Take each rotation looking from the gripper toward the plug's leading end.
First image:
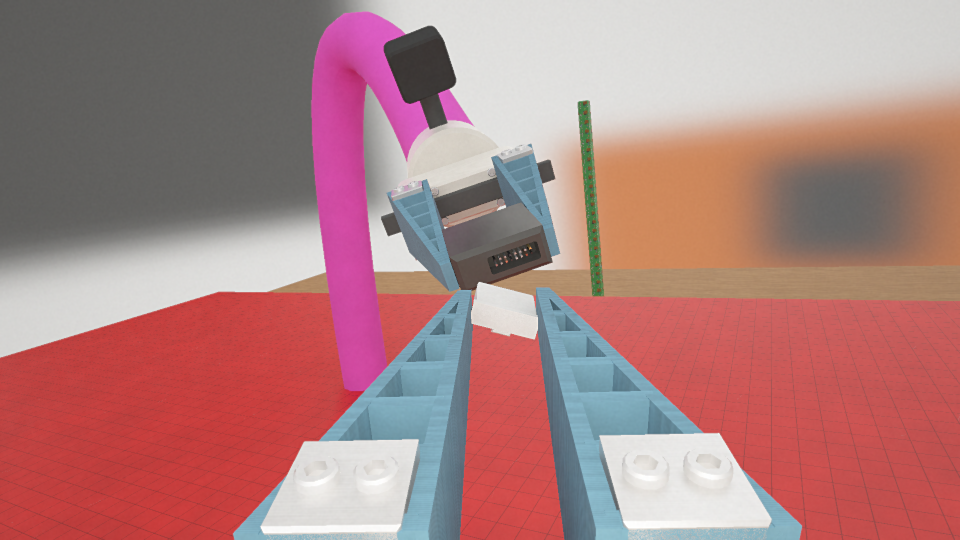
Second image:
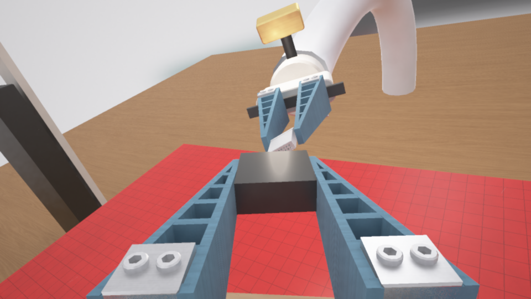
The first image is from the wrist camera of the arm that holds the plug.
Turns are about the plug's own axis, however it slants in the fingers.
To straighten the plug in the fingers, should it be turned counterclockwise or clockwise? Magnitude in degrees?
17° counterclockwise
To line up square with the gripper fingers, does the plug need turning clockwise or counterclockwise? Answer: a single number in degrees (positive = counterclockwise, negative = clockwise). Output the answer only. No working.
+17
